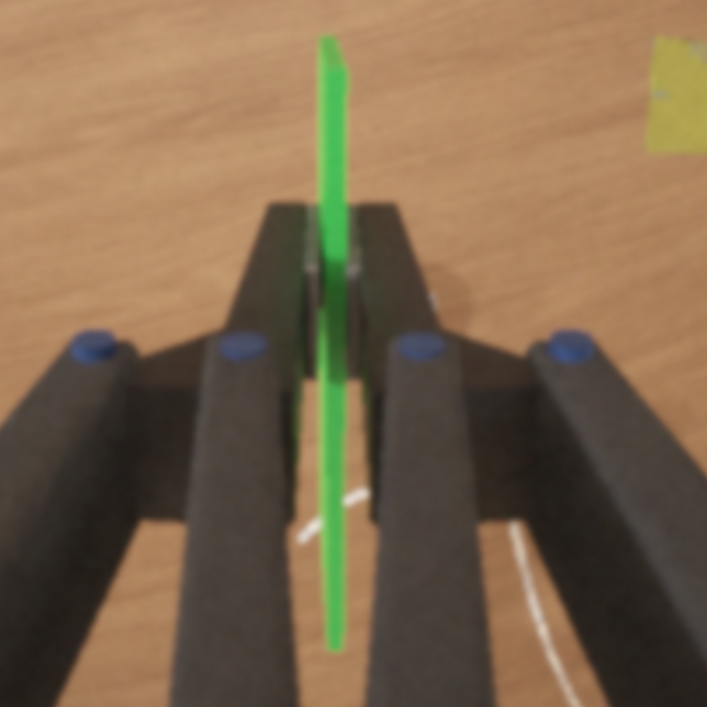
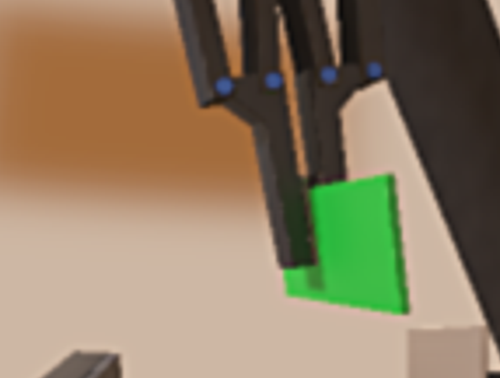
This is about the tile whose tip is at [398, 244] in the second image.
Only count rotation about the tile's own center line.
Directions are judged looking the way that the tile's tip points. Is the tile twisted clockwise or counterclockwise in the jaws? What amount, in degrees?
2° counterclockwise
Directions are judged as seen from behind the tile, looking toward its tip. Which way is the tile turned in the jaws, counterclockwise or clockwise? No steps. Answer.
counterclockwise
